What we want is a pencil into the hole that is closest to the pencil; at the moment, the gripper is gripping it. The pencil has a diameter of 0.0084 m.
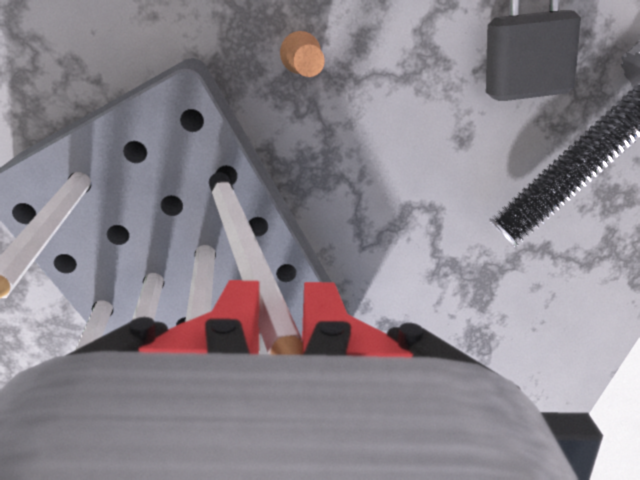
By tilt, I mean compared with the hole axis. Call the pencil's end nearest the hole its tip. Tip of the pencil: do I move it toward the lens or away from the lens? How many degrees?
Toward the lens, 2°
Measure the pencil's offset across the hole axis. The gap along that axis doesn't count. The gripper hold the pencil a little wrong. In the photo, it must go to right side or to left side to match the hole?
Right side
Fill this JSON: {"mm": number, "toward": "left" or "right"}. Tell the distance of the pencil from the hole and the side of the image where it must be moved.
{"mm": 2.8, "toward": "right"}
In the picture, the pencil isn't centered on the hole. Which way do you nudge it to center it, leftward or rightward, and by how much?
Rightward, 2.8 mm
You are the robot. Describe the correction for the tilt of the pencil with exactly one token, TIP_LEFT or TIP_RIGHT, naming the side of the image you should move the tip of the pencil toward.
TIP_RIGHT
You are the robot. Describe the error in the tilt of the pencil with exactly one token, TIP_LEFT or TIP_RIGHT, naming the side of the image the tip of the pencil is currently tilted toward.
TIP_LEFT
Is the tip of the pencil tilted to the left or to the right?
The tip is tilted to the left.
